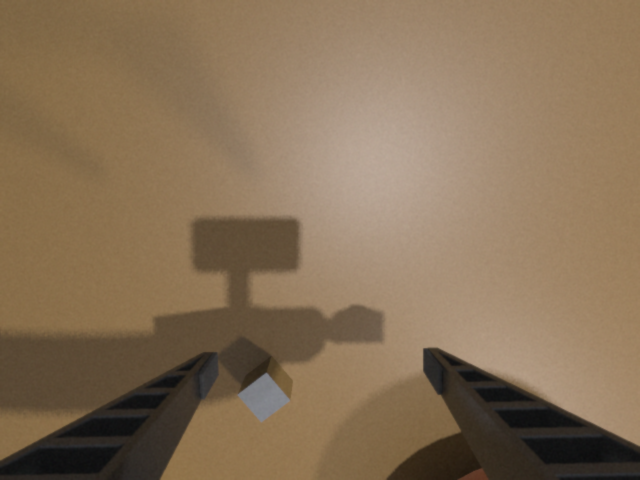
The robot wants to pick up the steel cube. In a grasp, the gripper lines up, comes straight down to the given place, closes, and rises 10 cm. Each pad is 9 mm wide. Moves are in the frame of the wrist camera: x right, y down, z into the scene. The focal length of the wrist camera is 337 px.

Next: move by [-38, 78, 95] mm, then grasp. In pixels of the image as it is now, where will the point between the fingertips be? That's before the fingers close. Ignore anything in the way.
[262, 427]

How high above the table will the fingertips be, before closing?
14 mm

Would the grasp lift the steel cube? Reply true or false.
false

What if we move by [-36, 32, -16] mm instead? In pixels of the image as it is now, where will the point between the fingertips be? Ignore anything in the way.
[211, 475]

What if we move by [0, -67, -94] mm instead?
[322, 37]
